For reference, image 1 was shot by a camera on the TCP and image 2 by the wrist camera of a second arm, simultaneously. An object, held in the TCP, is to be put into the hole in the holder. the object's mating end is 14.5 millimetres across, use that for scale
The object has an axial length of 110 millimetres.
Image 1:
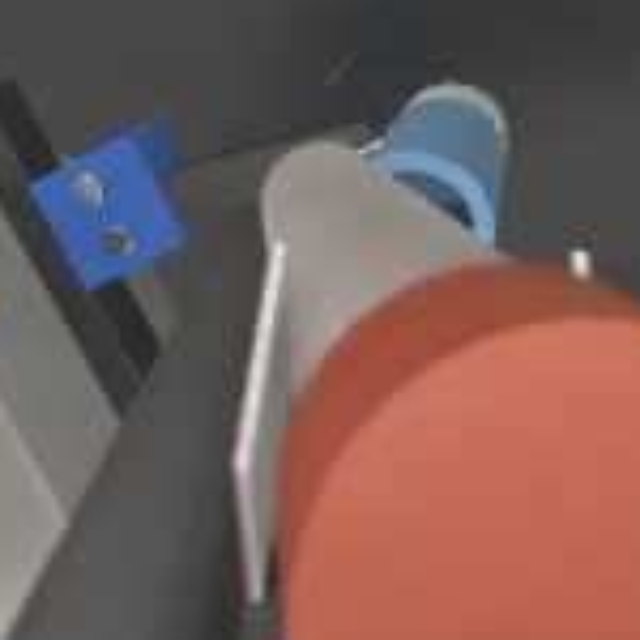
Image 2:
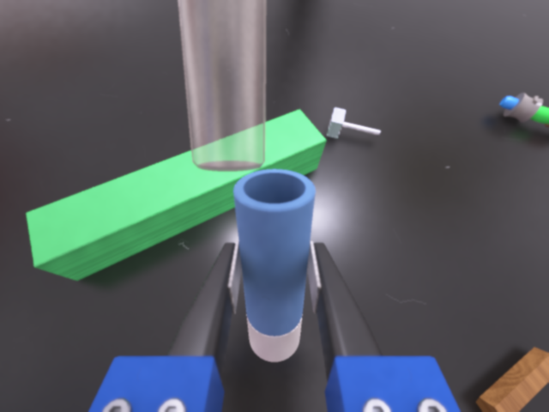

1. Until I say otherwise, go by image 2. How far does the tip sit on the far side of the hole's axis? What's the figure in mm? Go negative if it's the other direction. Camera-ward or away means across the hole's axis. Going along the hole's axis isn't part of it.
-5.2
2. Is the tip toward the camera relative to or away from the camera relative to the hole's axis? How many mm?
5.2 mm toward
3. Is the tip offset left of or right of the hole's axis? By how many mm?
9.7 mm left
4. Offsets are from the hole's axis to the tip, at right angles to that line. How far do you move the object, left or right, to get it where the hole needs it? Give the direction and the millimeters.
9.7 mm right
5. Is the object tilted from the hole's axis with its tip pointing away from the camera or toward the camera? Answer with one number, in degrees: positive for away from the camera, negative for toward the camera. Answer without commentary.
-15
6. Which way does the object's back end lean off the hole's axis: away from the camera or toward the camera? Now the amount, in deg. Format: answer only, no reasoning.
15 degrees away
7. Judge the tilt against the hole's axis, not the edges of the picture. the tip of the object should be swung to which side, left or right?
right
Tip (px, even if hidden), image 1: (323, 203)
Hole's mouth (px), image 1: (413, 231)
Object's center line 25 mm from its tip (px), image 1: (341, 231)
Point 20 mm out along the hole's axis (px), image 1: (394, 275)
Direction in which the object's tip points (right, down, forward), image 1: [-0.15, -0.02, 0.99]
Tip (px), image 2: (229, 165)
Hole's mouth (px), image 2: (274, 186)
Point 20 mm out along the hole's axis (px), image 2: (274, 99)
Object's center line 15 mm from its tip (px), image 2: (226, 84)
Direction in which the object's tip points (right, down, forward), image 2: [-0.02, 0.95, 0.33]
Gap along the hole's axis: 8.5 mm
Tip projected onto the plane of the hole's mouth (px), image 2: (233, 200)
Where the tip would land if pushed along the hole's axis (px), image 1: (335, 188)
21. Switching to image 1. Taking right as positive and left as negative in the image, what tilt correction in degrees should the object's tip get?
14°
